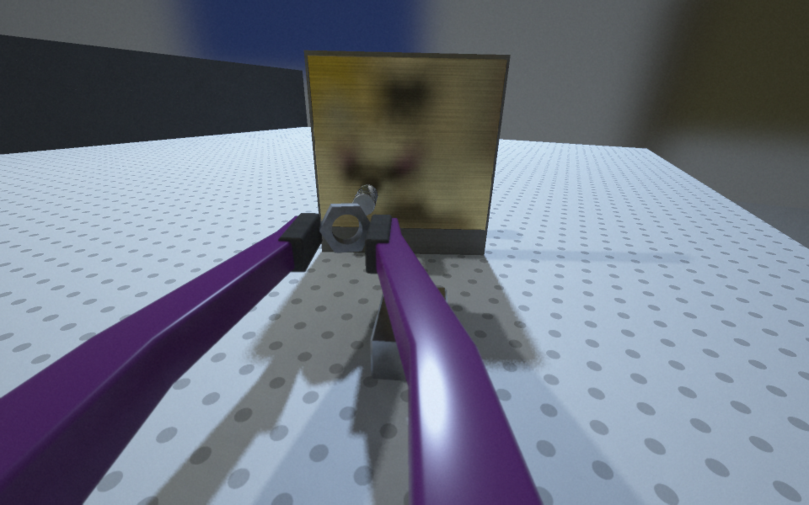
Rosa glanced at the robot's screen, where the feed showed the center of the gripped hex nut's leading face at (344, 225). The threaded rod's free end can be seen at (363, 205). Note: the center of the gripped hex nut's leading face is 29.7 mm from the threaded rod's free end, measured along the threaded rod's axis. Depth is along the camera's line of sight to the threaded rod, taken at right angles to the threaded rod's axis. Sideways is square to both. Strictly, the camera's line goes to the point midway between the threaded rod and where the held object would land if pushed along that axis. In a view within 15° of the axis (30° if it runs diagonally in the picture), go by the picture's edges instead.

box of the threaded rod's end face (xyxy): [352, 194, 374, 215]
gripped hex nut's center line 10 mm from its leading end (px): (347, 229)
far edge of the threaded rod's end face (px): (359, 214)
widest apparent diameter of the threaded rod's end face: 22 px
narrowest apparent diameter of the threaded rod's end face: 21 px
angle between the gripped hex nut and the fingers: 18.9°
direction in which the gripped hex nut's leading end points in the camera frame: [-0.26, -0.25, 0.93]
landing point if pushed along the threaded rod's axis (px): (354, 205)
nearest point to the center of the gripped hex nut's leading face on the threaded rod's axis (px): (355, 224)
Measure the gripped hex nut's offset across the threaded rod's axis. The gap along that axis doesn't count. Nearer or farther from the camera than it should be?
farther
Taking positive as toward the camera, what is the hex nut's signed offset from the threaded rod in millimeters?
-2.2 mm
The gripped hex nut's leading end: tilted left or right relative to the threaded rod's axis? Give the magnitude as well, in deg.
10.0° left
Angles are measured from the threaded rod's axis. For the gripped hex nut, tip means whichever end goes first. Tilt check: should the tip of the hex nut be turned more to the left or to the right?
right
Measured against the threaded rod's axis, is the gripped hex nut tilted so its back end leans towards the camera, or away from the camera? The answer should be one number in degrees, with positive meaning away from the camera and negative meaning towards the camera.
-15.3
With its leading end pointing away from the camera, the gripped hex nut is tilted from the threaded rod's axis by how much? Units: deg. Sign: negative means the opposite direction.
15.3
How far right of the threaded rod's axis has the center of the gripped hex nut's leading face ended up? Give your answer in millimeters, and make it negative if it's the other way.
-4.1
